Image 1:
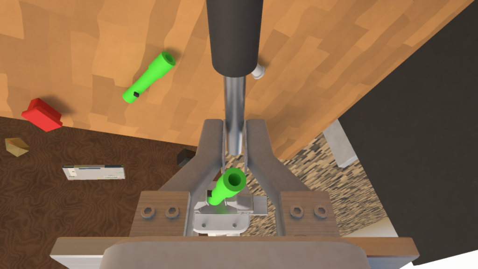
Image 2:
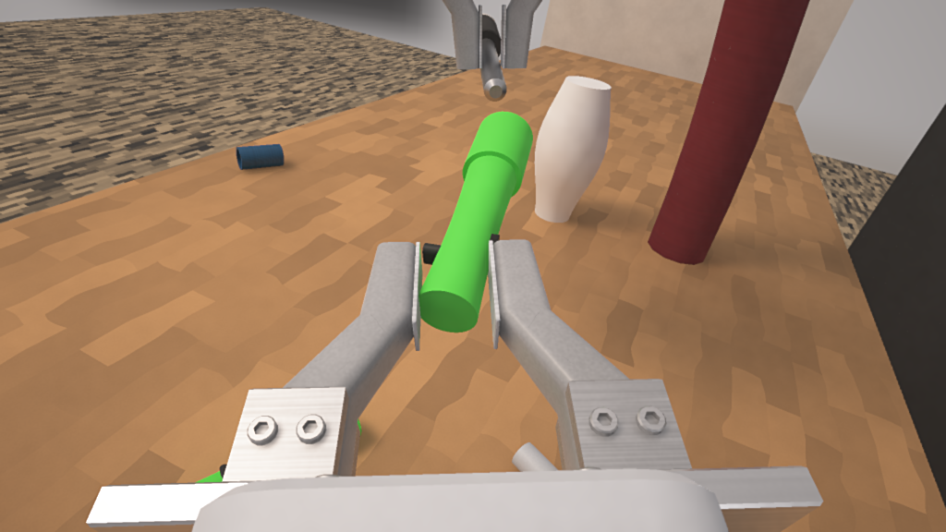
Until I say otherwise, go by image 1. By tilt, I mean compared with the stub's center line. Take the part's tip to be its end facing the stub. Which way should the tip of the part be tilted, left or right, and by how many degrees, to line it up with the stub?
Left, 15 degrees

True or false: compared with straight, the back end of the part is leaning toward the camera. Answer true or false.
false

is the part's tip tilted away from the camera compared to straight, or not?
no

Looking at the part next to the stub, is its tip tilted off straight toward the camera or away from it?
Its tip is tilted off toward the camera.
